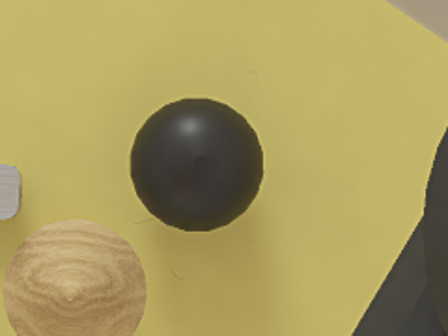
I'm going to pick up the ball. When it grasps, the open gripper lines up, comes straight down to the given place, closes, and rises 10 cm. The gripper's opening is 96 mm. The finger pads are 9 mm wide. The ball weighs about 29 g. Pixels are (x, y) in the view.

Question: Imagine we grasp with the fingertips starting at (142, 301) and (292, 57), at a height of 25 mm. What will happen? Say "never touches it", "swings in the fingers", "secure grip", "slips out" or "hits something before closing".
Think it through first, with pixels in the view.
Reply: Way in: clear.
The fingers overlap it by 20 mm from their tips.
Width at the pads: 43 mm
Once gripped, the pads press on it about 15° from head-on.
Weight: about 29 g
Center of mass: (196, 164), 8 mm horizontally from the middle of where it's gripped
The pads can hold that.
Answer: secure grip
